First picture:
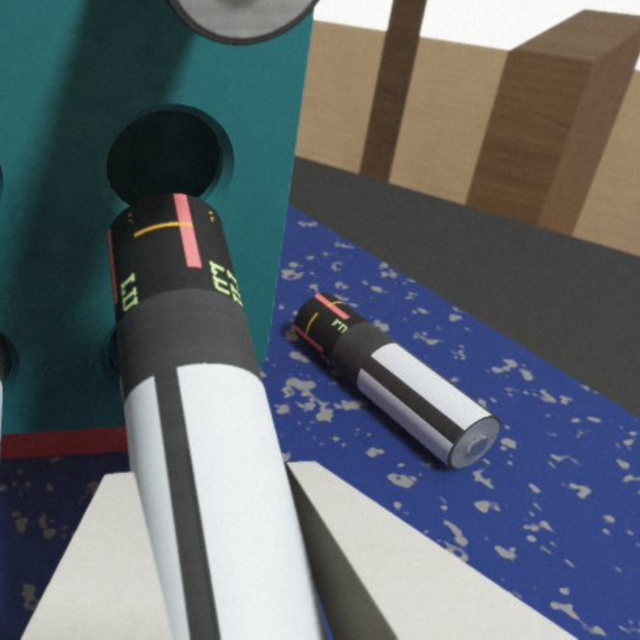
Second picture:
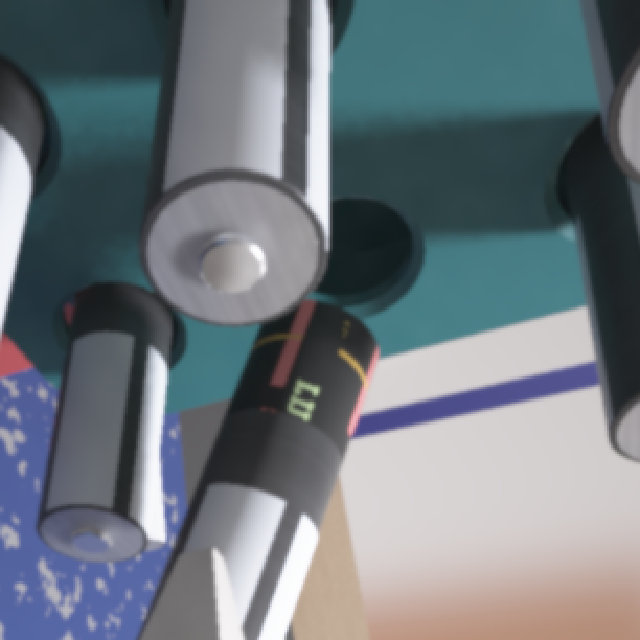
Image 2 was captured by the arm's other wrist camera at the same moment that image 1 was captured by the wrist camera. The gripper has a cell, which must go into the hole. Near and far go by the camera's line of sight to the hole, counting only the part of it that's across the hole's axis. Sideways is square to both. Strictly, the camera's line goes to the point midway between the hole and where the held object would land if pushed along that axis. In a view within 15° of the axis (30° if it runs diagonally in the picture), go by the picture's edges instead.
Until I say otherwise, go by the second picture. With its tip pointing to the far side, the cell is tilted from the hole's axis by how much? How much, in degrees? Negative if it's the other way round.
-4
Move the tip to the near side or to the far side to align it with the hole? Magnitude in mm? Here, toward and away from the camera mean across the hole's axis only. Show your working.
The second picture: tip at (318, 342), hole at (344, 264)
The first picture: tip at (164, 234), hole at (166, 170)
Let g be the gap along the axis, d the offset away from the second picture's camera, and s the offset to the right in the second picture
s ≈ -3.9 mm
In the second picture it looks 10.3 mm out along the axis: 0.67 g + 0.74 d + 0.02 s = 10.3
In the first picture it looks -4.0 mm across the axis (right is positive): 0.79 d + 0.62 s = -4.0
Solving: g = 17.7 mm, d = -2.0 mm
Answer: 2.0 mm to the far side
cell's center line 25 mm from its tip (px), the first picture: (187, 366)
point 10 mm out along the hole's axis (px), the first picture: (175, 194)
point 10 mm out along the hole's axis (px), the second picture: (345, 311)
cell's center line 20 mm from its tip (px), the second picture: (277, 455)
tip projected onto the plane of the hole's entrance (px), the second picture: (319, 255)
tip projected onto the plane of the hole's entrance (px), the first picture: (148, 187)
